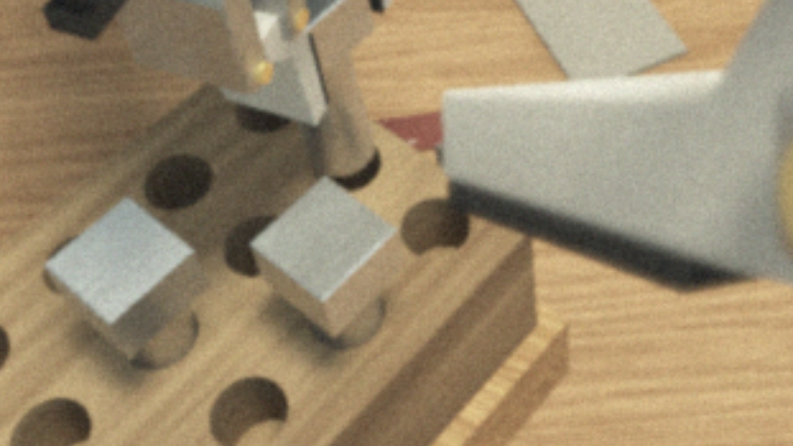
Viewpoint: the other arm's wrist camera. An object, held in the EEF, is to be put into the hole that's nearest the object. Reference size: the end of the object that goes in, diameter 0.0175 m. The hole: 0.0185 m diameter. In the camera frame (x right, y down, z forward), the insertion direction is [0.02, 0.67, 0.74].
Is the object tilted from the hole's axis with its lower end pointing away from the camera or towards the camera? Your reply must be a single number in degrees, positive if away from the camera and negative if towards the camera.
-1
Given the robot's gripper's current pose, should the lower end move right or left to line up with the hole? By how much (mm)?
right, 0.3 mm
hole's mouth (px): [347, 164]
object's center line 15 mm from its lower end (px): [331, 114]
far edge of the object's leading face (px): [336, 124]
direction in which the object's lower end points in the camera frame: [0.07, 0.67, 0.73]
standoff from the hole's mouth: 8.5 mm
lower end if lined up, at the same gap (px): [343, 146]
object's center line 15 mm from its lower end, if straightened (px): [333, 114]
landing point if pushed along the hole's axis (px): [347, 167]
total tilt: 3°
